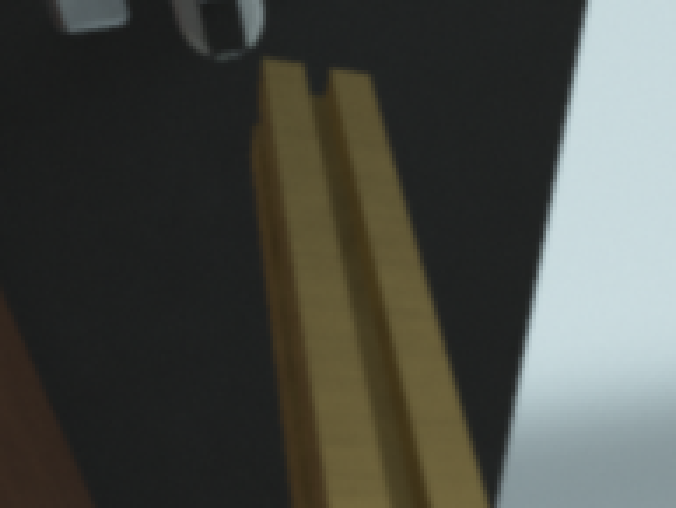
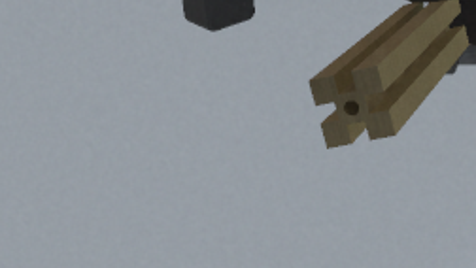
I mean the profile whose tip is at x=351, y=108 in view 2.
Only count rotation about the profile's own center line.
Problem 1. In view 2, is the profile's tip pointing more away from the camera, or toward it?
toward
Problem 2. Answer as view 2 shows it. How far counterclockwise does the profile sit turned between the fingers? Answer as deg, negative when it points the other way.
13
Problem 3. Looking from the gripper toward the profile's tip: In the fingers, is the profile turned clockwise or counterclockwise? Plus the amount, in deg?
13° clockwise
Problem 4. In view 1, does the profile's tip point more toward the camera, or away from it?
away
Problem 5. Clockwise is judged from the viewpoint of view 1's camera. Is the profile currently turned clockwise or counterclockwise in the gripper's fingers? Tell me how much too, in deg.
13° clockwise
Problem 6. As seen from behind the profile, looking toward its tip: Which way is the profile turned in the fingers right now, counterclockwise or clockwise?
clockwise
